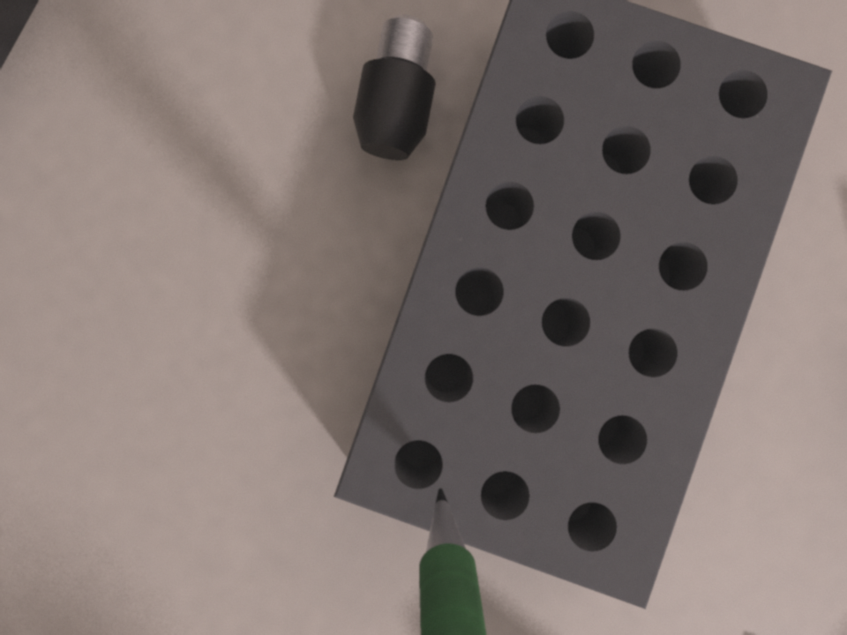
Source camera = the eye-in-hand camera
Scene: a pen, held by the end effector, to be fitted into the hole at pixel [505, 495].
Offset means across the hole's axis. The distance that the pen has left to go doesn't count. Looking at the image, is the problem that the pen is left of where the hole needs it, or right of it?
It's left of it.
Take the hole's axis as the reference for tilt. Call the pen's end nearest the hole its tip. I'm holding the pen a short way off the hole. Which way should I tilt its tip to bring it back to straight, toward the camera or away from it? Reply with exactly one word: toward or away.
away
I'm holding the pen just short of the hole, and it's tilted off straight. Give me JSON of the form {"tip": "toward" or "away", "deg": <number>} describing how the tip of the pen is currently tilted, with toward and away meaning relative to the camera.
{"tip": "toward", "deg": 18}
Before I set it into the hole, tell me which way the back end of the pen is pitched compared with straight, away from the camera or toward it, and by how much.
Away from the camera by 18°
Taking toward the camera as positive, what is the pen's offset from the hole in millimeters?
6 mm
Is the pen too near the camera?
Yes
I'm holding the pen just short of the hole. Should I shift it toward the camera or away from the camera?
I should shift it away from the camera.
